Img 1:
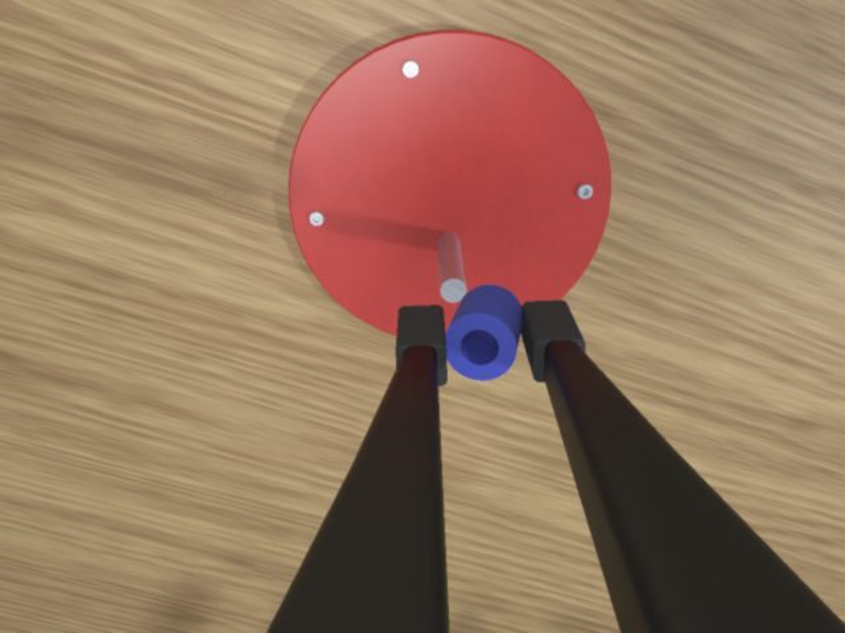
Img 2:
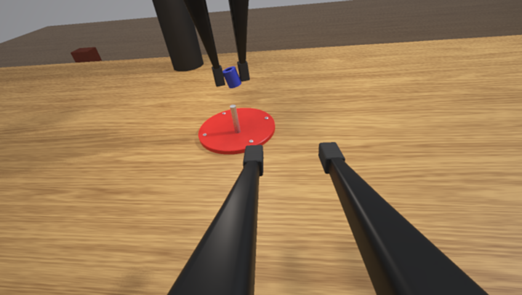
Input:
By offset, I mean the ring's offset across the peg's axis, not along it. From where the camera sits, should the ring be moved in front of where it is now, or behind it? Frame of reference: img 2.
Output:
in front

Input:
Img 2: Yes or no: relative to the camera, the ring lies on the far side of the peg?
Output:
Yes

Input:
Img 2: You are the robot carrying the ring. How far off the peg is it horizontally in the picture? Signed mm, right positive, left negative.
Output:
+7 mm

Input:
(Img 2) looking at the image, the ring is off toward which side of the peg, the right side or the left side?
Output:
the right side

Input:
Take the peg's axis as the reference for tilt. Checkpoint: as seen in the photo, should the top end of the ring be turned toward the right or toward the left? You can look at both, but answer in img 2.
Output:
right

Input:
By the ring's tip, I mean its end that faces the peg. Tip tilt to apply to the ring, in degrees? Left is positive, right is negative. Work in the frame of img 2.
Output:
+13°

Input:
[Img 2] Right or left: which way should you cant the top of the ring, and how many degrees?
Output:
Right, 13 degrees

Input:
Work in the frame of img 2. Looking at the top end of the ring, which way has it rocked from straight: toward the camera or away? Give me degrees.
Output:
Away from the camera, 4°

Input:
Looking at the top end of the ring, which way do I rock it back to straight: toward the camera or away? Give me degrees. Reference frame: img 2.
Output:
Toward the camera, 4°
